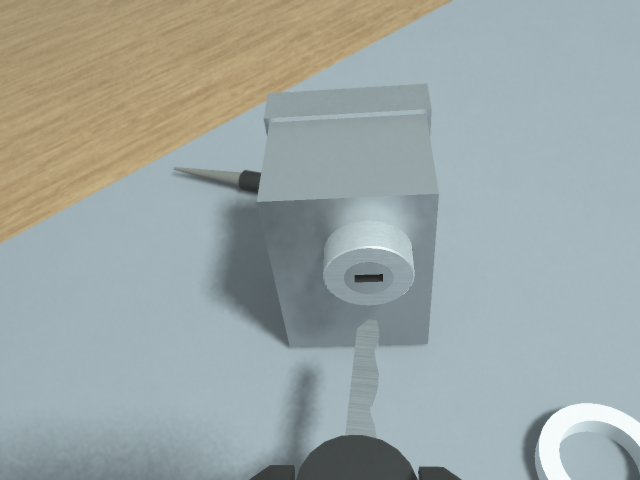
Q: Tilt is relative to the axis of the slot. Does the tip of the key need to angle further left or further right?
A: Further left

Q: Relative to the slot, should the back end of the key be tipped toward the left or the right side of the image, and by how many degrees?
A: Toward the right side, 5.8 degrees

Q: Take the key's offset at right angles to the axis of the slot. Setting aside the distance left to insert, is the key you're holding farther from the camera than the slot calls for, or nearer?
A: Farther

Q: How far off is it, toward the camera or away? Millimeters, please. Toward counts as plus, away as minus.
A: -0.7 mm

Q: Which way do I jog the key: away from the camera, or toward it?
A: toward
